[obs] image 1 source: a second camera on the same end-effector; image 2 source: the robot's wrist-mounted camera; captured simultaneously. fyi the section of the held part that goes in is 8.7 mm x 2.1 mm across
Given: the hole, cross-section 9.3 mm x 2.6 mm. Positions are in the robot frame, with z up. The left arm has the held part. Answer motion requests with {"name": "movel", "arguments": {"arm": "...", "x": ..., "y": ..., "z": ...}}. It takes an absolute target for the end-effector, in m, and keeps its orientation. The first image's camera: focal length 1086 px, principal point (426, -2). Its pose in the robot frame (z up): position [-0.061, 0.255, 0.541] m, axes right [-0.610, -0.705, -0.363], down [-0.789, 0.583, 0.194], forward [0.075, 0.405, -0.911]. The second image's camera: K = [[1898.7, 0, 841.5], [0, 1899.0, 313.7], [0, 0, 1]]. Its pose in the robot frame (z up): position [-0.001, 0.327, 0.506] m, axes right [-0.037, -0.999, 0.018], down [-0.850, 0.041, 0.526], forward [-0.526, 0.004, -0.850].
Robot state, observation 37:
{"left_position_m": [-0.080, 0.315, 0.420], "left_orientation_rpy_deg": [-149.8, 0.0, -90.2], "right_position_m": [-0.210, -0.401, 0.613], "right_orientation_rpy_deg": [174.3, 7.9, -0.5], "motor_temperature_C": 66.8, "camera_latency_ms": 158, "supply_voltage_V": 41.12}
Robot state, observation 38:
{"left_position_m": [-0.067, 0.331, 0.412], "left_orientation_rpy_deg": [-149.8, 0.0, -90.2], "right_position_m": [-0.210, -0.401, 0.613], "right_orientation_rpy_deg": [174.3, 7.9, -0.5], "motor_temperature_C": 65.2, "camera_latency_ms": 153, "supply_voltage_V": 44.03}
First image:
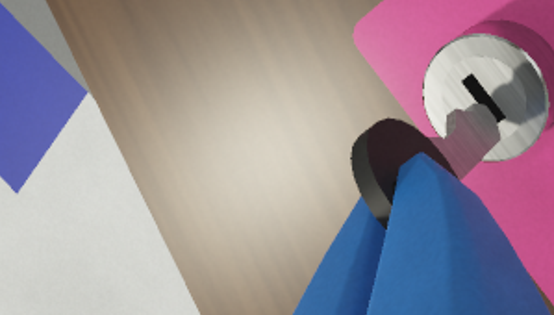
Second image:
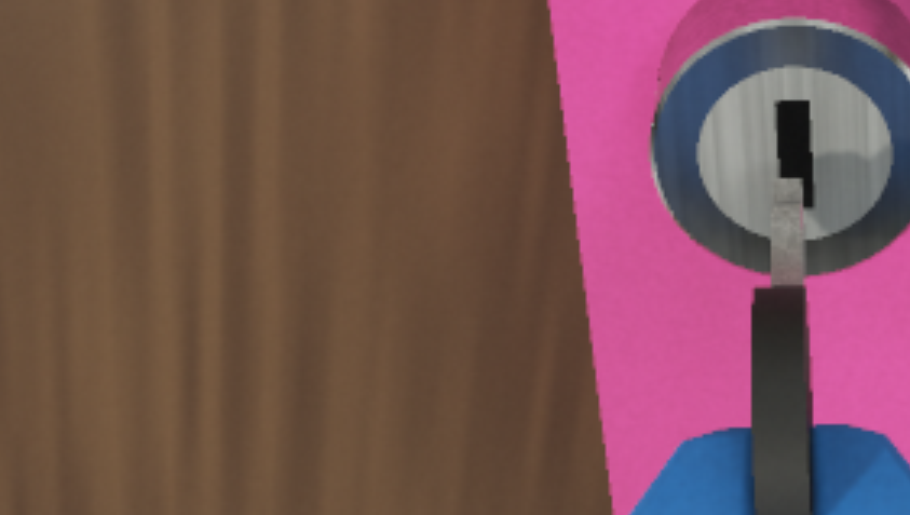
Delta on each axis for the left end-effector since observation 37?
[0.013, 0.016, -0.008]

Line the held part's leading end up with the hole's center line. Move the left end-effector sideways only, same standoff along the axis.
{"name": "movel", "arguments": {"arm": "left", "x": -0.065, "y": 0.330, "z": 0.412}}

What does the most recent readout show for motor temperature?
65.2 C
